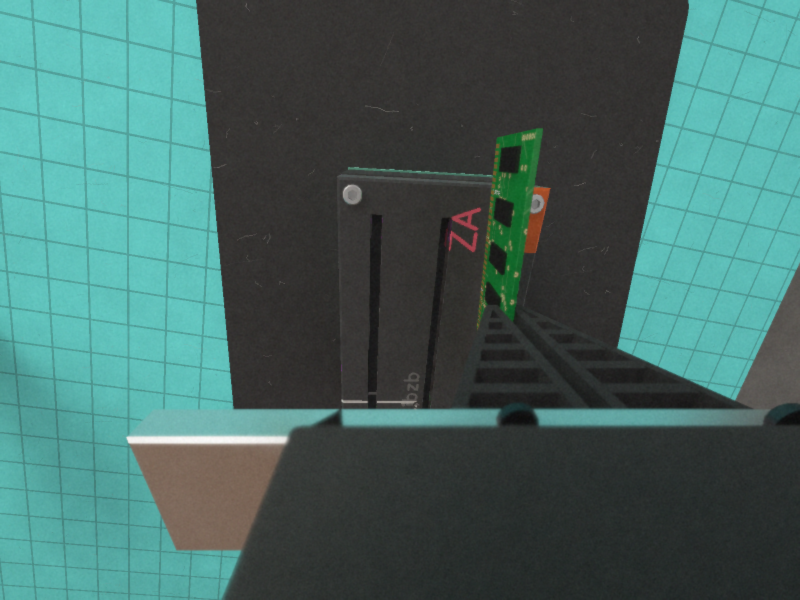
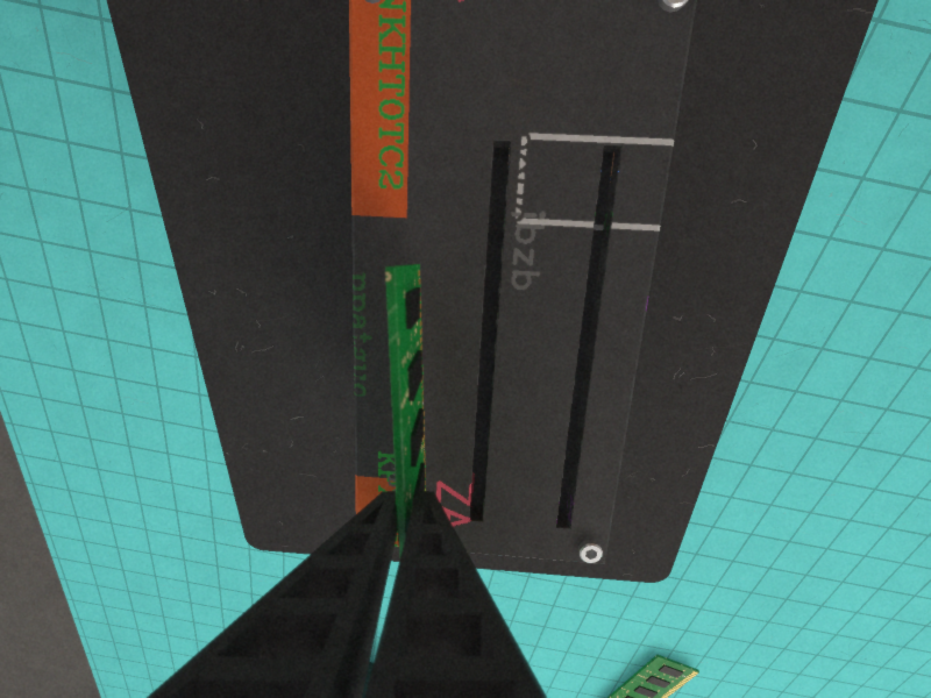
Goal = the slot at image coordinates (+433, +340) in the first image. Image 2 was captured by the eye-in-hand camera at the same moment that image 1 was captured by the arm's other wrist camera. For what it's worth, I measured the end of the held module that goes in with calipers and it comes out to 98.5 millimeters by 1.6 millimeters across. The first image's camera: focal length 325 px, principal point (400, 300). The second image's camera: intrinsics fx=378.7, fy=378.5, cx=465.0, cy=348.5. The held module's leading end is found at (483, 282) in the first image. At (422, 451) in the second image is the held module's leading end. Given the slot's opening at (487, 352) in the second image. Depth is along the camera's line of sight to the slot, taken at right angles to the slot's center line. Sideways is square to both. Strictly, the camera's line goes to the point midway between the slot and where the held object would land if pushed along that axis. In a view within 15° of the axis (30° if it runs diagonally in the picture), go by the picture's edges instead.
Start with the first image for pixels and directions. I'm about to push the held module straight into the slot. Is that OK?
No. Swing the held module's tail end 3° right, pivoting on its leading end. Roll it 3° clockwise, as seen from its tail end. Move the held module 27.5 mm left and 16.0 mm farther from the camera. Then push it straight in.
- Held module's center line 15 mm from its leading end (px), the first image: (494, 298)
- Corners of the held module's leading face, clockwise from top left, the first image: (495, 146), (500, 146), (474, 383), (470, 383)
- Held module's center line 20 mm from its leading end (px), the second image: (411, 496)
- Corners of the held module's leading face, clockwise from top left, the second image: (413, 275), (420, 275), (429, 594), (423, 594)
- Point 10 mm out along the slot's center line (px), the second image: (487, 362)
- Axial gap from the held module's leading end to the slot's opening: 3.6 mm
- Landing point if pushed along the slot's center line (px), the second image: (424, 445)
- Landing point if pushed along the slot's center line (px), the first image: (480, 279)
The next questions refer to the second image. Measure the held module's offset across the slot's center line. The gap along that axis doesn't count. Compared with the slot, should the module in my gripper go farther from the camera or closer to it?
It should go closer to the camera.
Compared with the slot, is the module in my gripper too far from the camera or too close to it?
It's too far from the camera.
